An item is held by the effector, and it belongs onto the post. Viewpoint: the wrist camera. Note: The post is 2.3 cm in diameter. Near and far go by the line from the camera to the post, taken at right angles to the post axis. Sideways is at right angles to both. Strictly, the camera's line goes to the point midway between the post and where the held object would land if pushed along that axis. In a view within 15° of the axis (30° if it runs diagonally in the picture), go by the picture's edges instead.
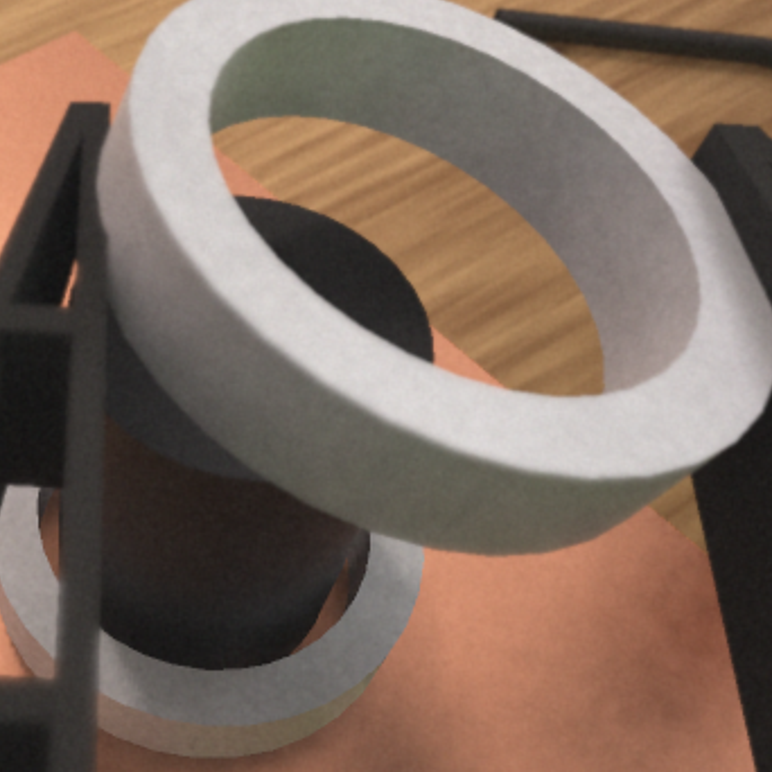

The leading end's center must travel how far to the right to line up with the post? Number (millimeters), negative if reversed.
-6.7
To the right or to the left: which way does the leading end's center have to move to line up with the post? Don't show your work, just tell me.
Left
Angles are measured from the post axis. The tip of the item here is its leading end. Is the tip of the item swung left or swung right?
It's swung left.
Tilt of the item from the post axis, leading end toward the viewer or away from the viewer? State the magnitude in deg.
Toward, 6°
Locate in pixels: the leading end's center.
(383, 277)
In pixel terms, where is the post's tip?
(247, 323)
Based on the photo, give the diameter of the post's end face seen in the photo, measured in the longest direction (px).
370 px
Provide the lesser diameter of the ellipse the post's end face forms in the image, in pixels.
280 px
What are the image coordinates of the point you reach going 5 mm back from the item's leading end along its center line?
(429, 216)
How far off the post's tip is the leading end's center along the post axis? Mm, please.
7.5 mm
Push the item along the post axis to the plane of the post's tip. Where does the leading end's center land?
(353, 357)
